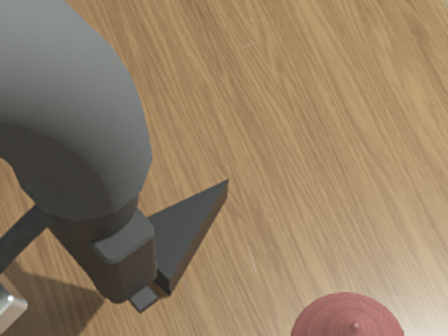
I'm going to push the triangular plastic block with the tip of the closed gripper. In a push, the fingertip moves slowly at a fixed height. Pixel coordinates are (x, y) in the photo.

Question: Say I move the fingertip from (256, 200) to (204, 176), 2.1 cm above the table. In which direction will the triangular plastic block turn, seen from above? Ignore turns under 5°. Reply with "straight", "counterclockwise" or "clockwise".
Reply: counterclockwise
